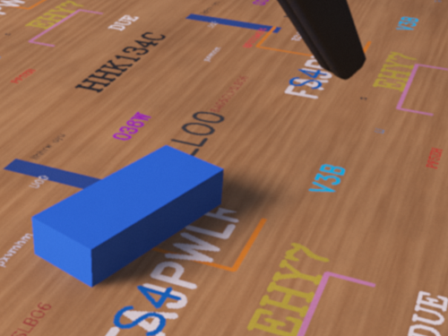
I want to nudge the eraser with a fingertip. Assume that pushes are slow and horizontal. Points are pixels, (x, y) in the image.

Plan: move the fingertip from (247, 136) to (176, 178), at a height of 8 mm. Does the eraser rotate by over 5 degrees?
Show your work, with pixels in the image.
In the image, it goes mostly left.
The center of mass is at (132, 209). Projected to the push's height, it's at (132, 203).
The push's line passes through the center of mass.
Pushing left, through the center of mass, slides it with almost no turn.
Answer: No
